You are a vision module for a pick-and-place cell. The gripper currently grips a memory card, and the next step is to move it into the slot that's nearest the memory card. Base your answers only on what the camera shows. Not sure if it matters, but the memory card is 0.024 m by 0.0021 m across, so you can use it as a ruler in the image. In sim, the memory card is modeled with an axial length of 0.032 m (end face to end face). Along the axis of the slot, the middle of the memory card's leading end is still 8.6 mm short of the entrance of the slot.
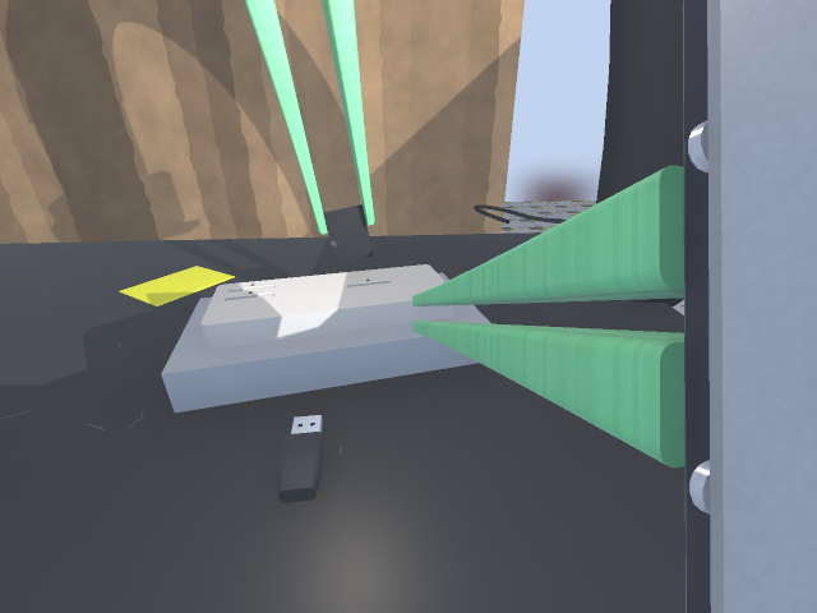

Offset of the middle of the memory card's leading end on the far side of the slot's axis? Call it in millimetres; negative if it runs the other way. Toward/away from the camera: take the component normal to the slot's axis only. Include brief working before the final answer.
Leading end at (354, 259), slot at (369, 283)
Gap along the axis ≈ 8.6 mm
Pushed straight in, it lands at (355, 272)
Its miss has a component of 11.5 px away from the camera
Scale that way ≈ 0.6 px/mm
Offset = 11.5 / 0.6 = 19.2 mm
So: 19.2

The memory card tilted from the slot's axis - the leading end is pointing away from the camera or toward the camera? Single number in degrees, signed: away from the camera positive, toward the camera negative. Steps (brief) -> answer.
If it were straight, the memory card would be seen about 71° from end-on
It's seen about 78° from end-on
Its upper end leans 78 - 71 = 7° away from the camera, so its leading end points toward the camera
So: -7

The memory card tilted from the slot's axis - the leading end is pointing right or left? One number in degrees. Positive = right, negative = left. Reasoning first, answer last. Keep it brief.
Leading end at (354, 259)
30 mm back along its center line: (343, 211)
If it were straight, that would be at (351, 211)
The difference has a component of 8.1 px left
At about 1.69 px/mm, that's 8.1 / 1.69 = 4.8 mm
Its upper end leans asin(4.8 / 30) = 9° that way, so its leading end points right
So: 9
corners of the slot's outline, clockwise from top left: (347, 284), (389, 280), (391, 282), (348, 287)
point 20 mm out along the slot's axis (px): (367, 251)
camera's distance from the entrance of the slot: 23.3 cm
